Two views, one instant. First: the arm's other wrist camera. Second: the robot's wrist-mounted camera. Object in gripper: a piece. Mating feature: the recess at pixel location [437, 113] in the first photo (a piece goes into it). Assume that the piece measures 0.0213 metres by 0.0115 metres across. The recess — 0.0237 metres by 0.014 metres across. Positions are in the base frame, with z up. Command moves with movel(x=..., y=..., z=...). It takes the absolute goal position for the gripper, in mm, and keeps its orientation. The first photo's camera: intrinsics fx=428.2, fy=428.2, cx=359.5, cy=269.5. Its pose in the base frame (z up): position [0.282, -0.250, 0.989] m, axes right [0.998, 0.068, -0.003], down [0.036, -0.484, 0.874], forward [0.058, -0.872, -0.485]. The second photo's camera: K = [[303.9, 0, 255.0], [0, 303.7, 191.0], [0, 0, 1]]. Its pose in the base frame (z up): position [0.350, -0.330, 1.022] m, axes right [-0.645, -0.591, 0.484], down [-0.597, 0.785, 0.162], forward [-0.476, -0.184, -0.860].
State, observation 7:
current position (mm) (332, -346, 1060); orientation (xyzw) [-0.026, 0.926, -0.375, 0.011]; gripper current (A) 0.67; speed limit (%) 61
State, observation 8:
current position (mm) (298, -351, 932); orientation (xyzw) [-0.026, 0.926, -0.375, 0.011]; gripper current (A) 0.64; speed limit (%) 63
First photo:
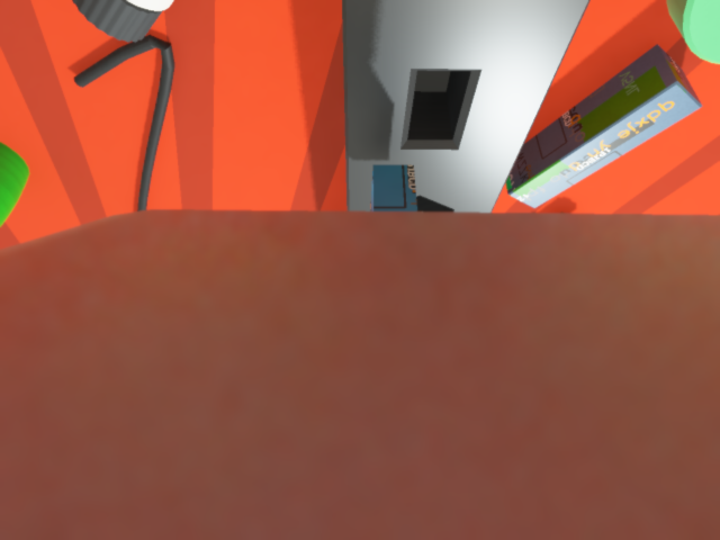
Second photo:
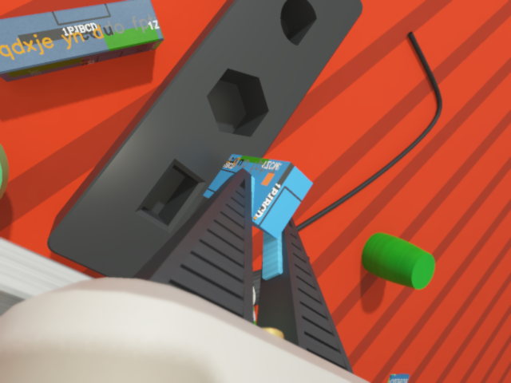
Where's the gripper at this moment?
(298, -351, 932)

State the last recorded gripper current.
0.64 A

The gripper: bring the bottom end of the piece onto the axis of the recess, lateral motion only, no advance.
movel(x=309, y=-332, z=932)
